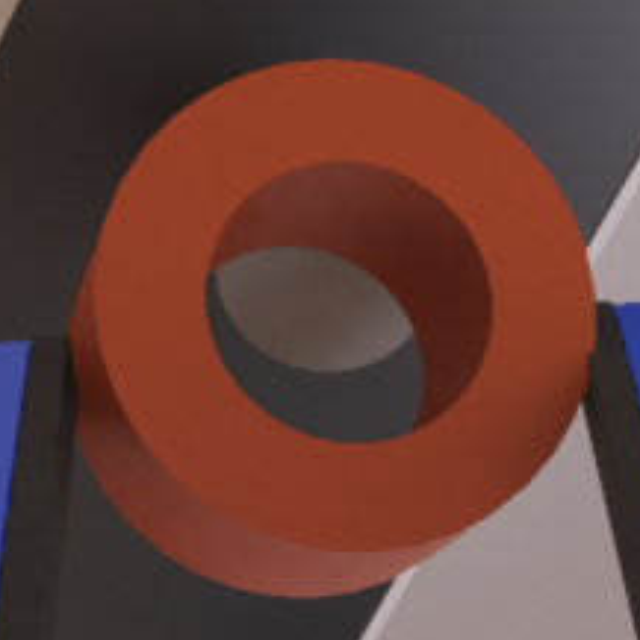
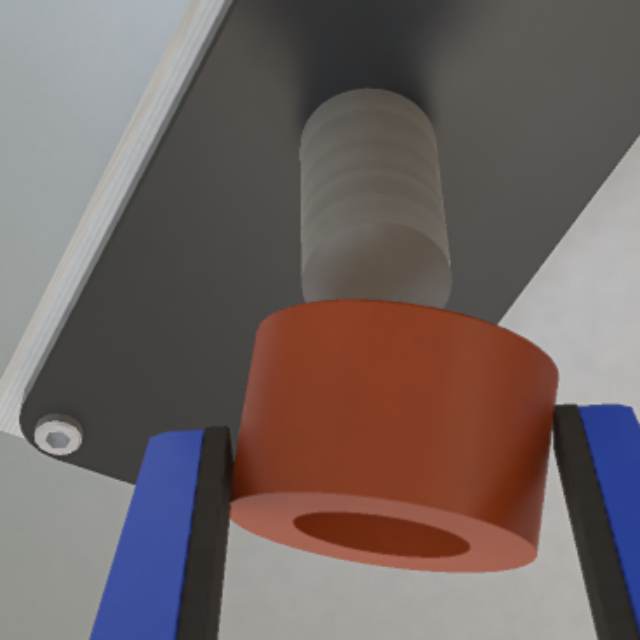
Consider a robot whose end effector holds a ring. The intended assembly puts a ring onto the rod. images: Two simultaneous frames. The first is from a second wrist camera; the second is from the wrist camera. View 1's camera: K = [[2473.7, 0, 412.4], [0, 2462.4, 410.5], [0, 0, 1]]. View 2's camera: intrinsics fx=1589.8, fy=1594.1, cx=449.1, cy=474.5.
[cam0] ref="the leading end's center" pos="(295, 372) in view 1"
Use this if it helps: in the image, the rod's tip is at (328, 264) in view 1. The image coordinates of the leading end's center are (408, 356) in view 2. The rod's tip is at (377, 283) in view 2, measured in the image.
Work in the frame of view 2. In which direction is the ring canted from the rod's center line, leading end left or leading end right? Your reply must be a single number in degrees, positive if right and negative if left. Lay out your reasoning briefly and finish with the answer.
Leading end at (408, 356)
10 mm back along its center line: (393, 459)
If it were straight, that would be at (414, 430)
The difference has a component of 23.4 px left
At about 11.1 px/mm, that's 23.4 / 11.1 = 2.1 mm
Its tail end leans asin(2.1 / 10) = 12° that way, so its leading end points right
Answer: 12

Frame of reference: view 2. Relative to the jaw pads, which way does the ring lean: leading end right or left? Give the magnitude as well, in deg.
12° right

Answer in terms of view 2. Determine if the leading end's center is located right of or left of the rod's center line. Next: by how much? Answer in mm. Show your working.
Leading end at (408, 356), rod at (377, 283)
Gap along the axis ≈ 14.8 mm
Pushed straight on, it lands at (400, 259)
Its miss has a component of 24.9 px right
Scale that way ≈ 9.97 px/mm
Offset = 24.9 / 9.97 = 2.5 mm
Answer: 2.5 mm right

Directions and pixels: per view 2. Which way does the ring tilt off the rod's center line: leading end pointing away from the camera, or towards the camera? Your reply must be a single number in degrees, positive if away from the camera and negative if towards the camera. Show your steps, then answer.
If it were straight, the ring would be seen about 41° from end-on
It's seen about 71° from end-on
Its tail end leans 71 - 41 = 30° away from the camera, so its leading end points towards the camera
Answer: -30

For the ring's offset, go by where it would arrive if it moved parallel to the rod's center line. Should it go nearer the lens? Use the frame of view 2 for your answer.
No

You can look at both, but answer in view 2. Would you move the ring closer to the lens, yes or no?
No
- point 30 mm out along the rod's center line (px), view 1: (337, 401)
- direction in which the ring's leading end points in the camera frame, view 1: [-0.22, 0.22, 0.95]
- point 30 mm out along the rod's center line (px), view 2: (390, 496)
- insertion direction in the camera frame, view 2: [-0.07, -0.71, 0.70]
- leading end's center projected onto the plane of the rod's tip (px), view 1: (294, 307)
